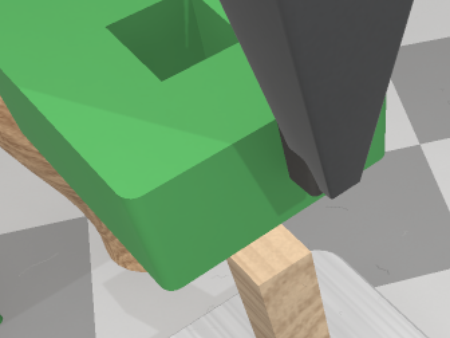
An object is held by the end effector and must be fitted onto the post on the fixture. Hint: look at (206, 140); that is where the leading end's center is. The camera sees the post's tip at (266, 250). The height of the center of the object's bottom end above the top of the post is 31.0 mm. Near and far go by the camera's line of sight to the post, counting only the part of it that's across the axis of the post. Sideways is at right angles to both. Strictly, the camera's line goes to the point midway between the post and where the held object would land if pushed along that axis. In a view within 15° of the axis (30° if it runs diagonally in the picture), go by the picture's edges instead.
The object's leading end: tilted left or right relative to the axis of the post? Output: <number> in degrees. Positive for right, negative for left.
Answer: -3
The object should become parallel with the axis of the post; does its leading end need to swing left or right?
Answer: Right
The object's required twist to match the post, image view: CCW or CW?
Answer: CW
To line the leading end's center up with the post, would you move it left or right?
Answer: Right
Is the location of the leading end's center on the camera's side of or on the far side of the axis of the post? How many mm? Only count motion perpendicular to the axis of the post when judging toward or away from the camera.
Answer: Camera's side, 2.3 mm
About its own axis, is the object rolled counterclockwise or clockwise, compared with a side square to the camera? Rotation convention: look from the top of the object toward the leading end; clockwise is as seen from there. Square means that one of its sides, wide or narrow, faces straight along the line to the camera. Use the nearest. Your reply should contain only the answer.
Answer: Counterclockwise
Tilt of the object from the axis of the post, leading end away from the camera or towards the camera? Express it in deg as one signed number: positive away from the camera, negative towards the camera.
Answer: 6
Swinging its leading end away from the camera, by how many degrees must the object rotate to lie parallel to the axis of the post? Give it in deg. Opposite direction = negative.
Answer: -6
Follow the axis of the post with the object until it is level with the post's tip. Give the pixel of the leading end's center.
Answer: (248, 264)
